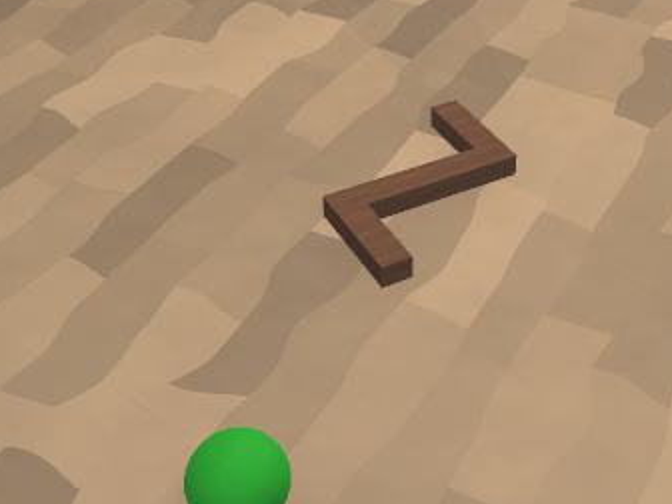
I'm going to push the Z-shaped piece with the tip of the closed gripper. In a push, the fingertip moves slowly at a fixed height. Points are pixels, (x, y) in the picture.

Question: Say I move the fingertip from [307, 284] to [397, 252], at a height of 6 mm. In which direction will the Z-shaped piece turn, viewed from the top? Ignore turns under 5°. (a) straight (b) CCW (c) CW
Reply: b
